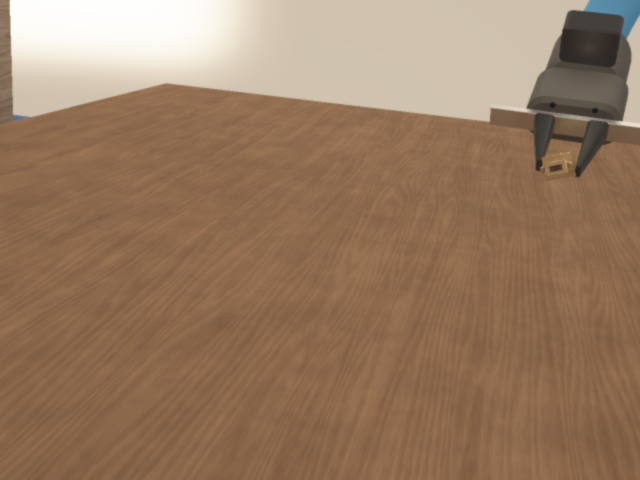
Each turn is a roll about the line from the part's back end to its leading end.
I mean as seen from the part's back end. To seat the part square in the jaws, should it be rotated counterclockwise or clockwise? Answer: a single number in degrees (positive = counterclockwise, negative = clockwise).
+20
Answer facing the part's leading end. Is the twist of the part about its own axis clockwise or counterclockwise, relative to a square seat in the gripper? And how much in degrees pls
counterclockwise, 20°
